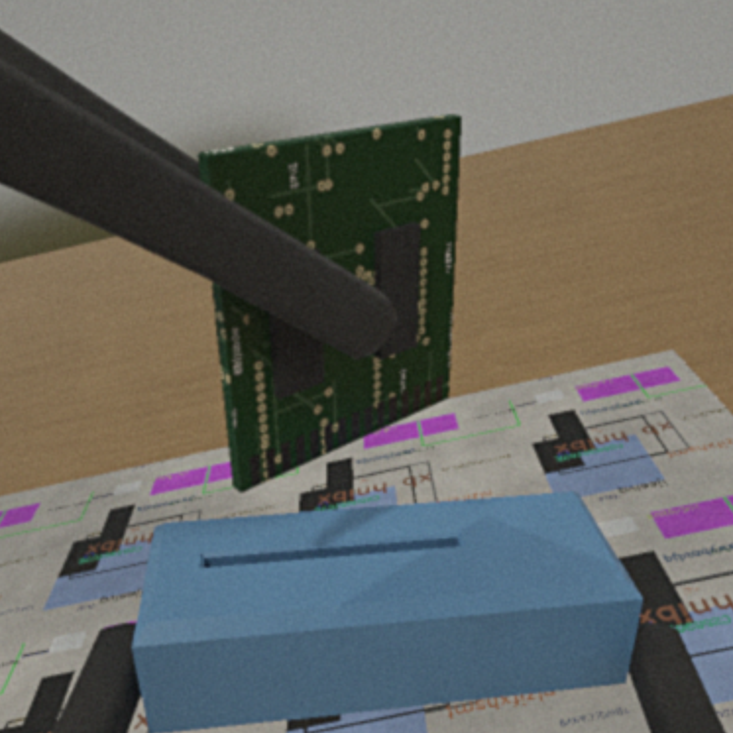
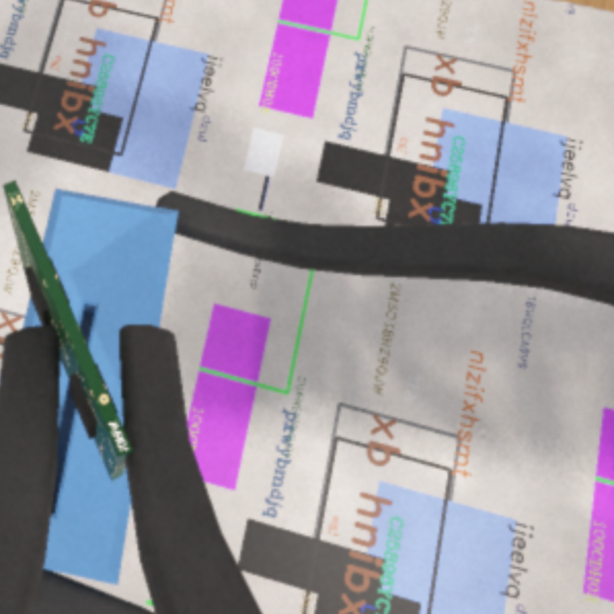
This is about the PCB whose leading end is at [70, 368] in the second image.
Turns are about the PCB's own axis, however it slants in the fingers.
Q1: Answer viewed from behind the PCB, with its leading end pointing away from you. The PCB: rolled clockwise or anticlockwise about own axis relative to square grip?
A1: anticlockwise
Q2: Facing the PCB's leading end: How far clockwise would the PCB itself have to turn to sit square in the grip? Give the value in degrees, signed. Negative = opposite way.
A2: -23
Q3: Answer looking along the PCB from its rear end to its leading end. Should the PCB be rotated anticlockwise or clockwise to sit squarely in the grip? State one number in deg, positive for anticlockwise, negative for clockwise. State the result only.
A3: -23
